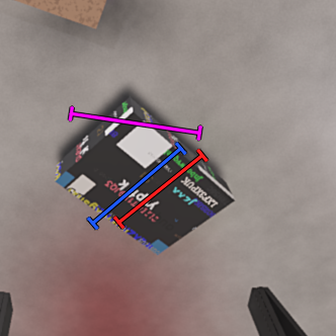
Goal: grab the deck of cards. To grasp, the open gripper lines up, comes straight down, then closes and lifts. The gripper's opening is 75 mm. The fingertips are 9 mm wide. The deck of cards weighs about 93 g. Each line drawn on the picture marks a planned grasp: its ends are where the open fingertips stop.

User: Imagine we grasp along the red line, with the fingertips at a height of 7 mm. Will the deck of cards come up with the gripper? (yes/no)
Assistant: yes
